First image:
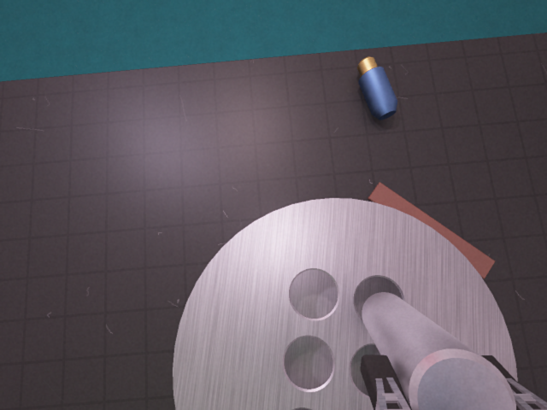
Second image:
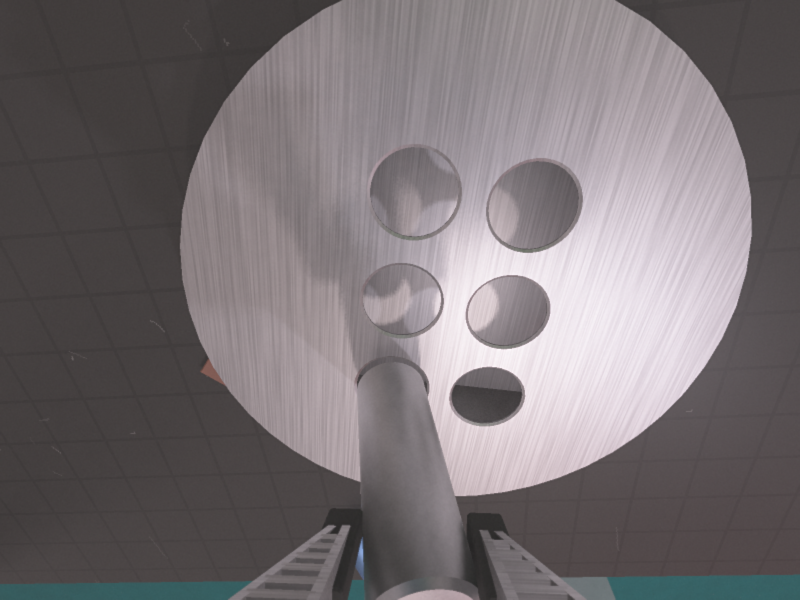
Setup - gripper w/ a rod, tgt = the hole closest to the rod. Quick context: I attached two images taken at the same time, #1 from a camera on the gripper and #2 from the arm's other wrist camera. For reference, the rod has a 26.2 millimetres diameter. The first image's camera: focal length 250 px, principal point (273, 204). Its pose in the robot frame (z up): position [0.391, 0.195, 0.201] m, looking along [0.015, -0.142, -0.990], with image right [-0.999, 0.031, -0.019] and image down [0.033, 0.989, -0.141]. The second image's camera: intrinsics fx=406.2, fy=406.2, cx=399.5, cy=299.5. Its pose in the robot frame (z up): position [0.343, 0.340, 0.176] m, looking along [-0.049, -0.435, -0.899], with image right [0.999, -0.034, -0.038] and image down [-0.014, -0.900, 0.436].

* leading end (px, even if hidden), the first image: (384, 315)
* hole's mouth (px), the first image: (379, 301)
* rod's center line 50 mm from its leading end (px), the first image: (418, 353)
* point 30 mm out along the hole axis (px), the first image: (403, 316)
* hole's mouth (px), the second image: (391, 387)
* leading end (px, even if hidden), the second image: (390, 387)
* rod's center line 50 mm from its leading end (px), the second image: (407, 498)
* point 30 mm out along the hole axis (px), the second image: (387, 442)
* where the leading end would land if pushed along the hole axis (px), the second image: (391, 376)
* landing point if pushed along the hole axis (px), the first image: (379, 311)
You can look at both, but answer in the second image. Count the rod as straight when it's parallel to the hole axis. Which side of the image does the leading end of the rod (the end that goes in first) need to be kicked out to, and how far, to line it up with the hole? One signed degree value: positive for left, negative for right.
-9°
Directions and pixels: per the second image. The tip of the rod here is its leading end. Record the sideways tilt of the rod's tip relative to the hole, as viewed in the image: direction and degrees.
Left, 9°
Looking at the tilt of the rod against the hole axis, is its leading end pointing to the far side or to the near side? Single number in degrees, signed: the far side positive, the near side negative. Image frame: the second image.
1
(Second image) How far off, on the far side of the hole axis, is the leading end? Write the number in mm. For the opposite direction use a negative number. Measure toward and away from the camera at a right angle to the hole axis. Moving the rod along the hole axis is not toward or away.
-5.8
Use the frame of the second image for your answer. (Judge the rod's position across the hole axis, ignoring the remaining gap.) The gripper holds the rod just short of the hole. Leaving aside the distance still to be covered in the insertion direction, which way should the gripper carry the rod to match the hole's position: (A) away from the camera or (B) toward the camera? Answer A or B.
A
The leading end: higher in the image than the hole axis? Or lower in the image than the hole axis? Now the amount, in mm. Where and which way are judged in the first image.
lower, 5.8 mm
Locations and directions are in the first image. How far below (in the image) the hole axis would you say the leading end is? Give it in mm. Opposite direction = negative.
5.8
